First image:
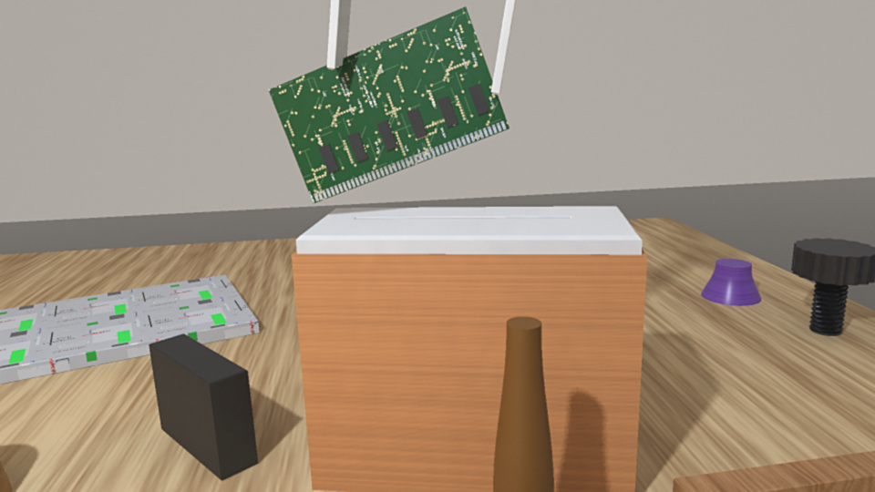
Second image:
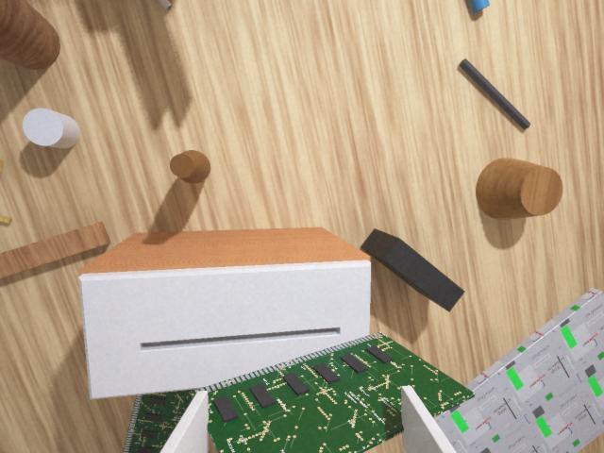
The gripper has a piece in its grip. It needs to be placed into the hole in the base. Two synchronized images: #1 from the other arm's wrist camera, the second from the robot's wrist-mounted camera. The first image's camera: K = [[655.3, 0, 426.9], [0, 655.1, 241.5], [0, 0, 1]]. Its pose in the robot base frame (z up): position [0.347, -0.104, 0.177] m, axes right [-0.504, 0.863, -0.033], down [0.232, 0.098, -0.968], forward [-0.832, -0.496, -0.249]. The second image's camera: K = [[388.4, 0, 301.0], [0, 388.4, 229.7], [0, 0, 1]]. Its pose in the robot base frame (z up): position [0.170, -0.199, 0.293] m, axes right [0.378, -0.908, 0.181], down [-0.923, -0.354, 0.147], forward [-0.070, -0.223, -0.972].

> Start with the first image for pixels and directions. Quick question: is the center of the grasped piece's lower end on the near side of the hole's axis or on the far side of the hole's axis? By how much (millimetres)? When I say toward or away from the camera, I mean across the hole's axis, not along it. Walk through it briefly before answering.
The first image: leading end at [409, 167], hole at [460, 217]
The second image: leading end at [298, 358], hole at [244, 339]
Let g be the gap along the axis, d the offset away from the first image's camera, and s the offset to the right in the first image
s ≈ -21.8 mm
In the first image it looks 22.4 mm out along the axis: 0.98 g + 0.21 d + 0.01 s = 22.4
In the second image it looks 11.3 mm out along the axis: 0.41 g + 0.91 d + 0.06 s = 11.3
Solving: g = 22.3 mm, d = 3.8 mm
So: 3.8 mm to the far side
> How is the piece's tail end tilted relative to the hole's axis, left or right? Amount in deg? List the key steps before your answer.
Leading end at [409, 167]
50 mm back along its center line: [367, 57]
If it were straight, that would be at [404, 47]
The difference has a component of 38.2 px left
At about 2.37 px/mm, that's 38.2 / 2.37 = 16.1 mm
Its tail end leans asin(16.1 / 50) = 19° that way, so its leading end points right
So: 19° left
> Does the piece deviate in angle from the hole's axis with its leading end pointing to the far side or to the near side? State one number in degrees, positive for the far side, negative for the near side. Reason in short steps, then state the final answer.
If it were straight, the piece would be seen about 82° from end-on
It's seen about 91° from end-on
Its tail end leans 91 - 82 = 9° to the far side, so its leading end points to the near side
So: -9
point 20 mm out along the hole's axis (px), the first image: [459, 172]
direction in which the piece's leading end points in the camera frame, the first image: [0.35, 0.93, 0.10]
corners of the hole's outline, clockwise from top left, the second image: [141, 343], [338, 328], [338, 334], [141, 351]
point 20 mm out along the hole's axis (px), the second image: [246, 358]
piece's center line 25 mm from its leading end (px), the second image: [330, 391]
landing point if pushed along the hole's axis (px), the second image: [290, 337]
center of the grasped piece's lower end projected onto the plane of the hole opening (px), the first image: [411, 217]
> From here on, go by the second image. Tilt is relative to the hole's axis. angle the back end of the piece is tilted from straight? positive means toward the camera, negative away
-9°
